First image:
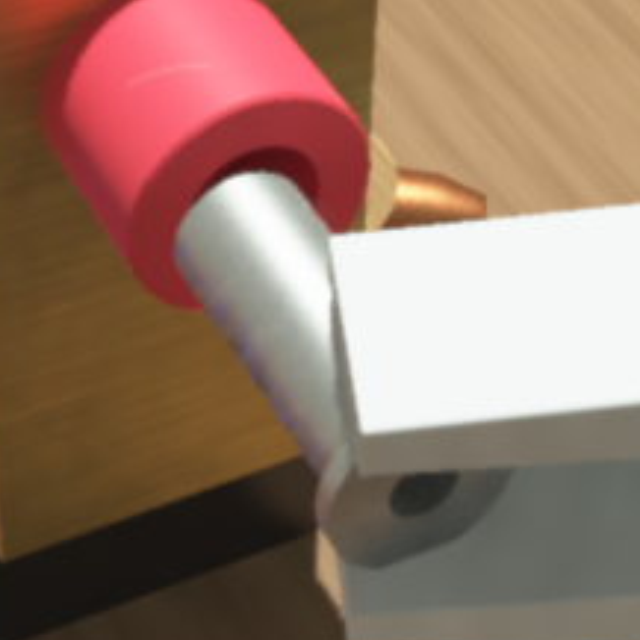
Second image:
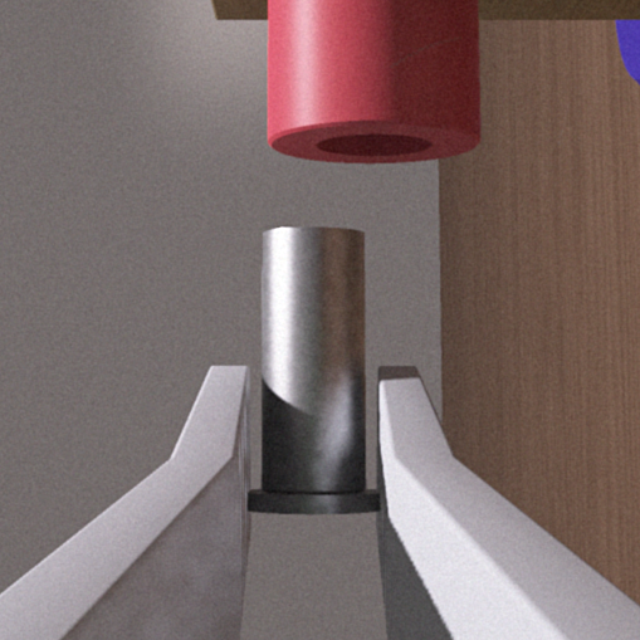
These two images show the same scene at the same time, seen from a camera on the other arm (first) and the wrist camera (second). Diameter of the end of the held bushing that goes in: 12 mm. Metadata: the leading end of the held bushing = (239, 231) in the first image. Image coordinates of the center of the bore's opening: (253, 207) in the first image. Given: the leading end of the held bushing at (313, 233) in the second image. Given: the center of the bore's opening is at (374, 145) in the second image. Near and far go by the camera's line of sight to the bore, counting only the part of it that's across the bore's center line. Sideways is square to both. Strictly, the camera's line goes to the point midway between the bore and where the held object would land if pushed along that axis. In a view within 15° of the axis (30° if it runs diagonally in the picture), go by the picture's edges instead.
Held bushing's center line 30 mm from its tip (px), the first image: (413, 473)
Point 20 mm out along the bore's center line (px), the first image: (358, 349)
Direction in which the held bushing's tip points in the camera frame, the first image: [-0.45, -0.54, 0.71]
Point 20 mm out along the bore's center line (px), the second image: (375, 321)
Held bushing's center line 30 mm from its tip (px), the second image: (313, 494)
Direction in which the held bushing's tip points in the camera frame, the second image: [0.00, -0.99, 0.16]
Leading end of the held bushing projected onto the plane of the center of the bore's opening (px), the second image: (313, 155)
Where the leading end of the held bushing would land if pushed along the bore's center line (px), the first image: (192, 166)
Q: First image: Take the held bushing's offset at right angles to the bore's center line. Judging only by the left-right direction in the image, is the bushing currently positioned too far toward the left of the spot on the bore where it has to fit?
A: Yes
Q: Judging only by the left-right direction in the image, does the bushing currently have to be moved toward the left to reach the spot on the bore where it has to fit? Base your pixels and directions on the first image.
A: No
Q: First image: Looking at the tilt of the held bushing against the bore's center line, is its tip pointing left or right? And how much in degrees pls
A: 0.0°
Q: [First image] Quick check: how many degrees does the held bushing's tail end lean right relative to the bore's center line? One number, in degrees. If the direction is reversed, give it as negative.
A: 0.0
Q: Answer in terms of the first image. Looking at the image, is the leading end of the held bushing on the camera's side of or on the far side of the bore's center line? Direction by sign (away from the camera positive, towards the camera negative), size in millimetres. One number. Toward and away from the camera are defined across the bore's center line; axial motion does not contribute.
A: -8.9
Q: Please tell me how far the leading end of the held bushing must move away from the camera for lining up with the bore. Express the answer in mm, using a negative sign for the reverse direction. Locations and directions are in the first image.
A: 8.9
